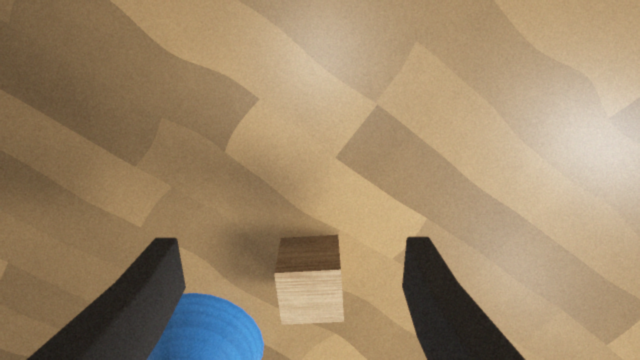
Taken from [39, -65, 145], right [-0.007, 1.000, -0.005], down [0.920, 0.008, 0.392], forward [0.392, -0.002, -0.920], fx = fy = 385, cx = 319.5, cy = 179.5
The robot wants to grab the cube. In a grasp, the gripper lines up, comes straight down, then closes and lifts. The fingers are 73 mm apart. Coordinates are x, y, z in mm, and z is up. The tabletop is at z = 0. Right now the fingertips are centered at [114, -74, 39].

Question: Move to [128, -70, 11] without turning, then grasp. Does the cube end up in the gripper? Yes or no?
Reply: Yes

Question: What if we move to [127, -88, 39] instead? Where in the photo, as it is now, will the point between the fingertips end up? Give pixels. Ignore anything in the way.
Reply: [254, 295]

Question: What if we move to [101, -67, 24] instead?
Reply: [315, 207]

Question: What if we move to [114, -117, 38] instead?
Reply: [162, 260]
